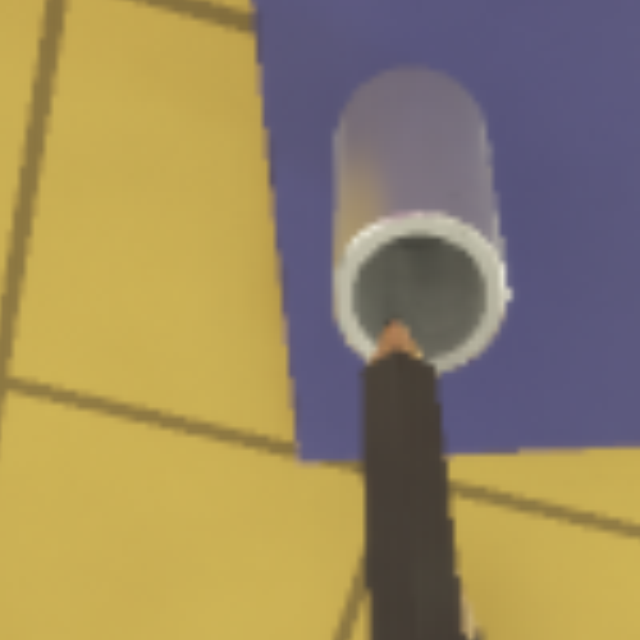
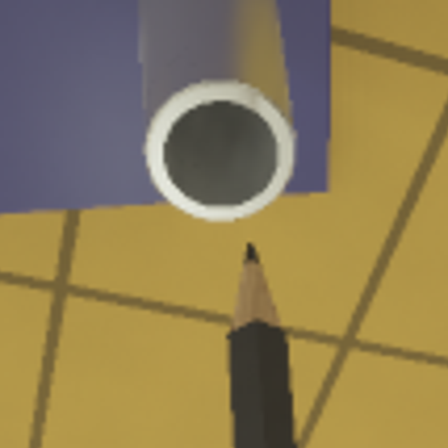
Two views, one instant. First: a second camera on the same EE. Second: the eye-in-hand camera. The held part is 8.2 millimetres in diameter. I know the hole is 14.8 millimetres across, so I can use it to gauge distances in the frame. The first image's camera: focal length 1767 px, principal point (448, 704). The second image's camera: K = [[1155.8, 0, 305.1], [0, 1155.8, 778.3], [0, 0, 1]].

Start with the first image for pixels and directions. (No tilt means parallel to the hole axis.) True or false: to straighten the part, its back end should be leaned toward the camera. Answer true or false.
false
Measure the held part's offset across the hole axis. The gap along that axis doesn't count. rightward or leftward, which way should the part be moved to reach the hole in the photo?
rightward
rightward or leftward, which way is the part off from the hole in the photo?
leftward
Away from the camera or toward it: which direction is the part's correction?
Away from the camera.
